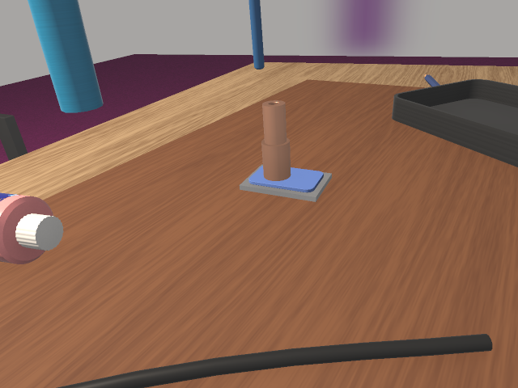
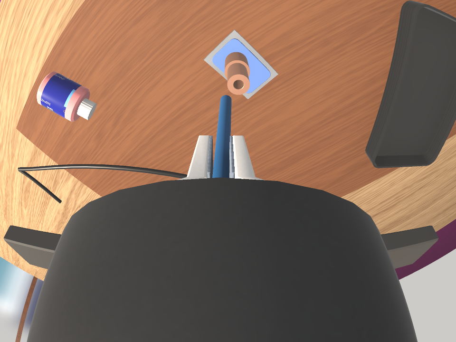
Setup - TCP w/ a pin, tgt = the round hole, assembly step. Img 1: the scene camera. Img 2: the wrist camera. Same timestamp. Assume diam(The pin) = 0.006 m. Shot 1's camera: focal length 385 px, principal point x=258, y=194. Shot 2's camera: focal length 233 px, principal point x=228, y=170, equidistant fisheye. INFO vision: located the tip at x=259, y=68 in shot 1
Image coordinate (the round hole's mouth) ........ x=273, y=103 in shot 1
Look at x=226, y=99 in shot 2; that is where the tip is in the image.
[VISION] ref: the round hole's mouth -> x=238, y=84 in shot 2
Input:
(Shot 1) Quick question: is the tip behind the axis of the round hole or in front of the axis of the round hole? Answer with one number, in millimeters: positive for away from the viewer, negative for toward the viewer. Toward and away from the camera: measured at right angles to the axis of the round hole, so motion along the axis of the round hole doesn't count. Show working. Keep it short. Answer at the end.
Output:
Shot 1: tip at x=259, y=68, round hole at x=273, y=103
Shot 2: tip at x=226, y=99, round hole at x=238, y=84
Let g be the gap along the axis, d the offset away from shot 1's camera, and s the offset to the right in shot 1
s ≈ -7.2 mm
In shot 1 it looks 19.9 mm out along the axis: 0.97 g + 0.26 d = 19.9
In shot 2 it looks 7.1 mm out along the axis: 0.38 g - 0.83 d + 0.41 s = 7.1
Solving: g = 21.2 mm, d = -2.4 mm
Final answer: -2.4
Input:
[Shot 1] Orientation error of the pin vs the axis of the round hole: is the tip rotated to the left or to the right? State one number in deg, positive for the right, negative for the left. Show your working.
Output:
Tip at x=259, y=68
30 mm back along its center line: x=255, y=11
If it were straight, that would be at x=255, y=11
The difference has a component of 0.6 px to the left
At about 1.87 px/mm, that's 0.6 / 1.87 = 0.3 mm
Its back end leans asin(0.3 / 30) = 1° that way, so its tip points to the right
Final answer: 1
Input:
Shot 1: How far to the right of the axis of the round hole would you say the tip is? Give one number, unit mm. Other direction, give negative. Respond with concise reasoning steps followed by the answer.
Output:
Tip at x=259, y=68, round hole at x=273, y=103
Gap along the axis ≈ 21.3 mm
Pushed straight in, it lands at x=261, y=105
Its miss has a component of 12.0 px to the left
Scale that way ≈ 1.66 px/mm
Offset = 12.0 / 1.66 = 7.2 mm
Final answer: -7.2
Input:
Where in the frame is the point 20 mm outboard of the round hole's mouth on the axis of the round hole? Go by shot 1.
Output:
x=272, y=69
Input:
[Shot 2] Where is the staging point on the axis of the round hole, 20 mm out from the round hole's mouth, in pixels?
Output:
x=240, y=98
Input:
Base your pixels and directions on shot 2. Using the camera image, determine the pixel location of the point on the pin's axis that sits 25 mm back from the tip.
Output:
x=224, y=125
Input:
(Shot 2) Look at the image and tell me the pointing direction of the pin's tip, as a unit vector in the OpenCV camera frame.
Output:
[0.03, -0.72, 0.69]
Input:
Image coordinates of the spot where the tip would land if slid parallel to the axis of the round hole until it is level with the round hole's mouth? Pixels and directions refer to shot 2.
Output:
x=226, y=84
